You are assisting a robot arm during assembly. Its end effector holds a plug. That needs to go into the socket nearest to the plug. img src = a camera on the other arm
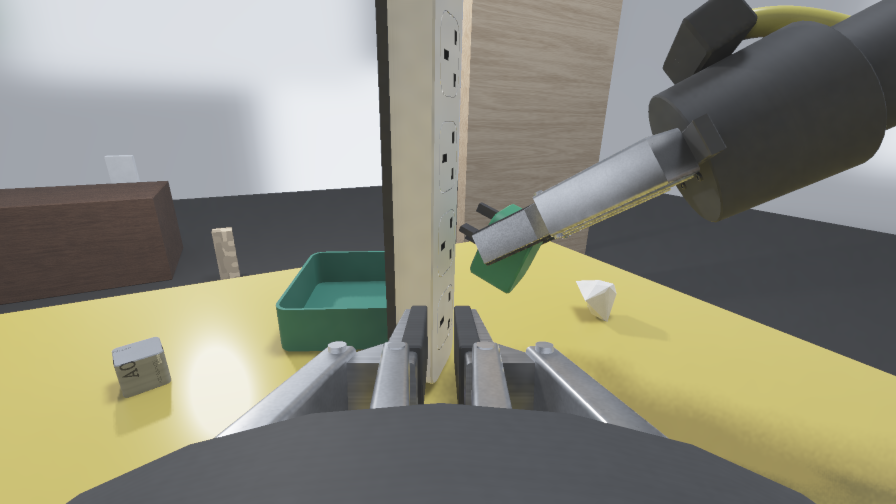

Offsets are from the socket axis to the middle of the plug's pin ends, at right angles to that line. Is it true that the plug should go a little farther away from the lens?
No

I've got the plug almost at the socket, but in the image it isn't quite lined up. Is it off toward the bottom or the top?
top

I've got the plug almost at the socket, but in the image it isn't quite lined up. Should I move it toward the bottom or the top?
bottom

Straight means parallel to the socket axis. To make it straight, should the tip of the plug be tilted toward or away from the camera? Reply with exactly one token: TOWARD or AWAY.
TOWARD

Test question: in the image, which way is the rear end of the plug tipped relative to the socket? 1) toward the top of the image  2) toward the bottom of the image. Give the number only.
2
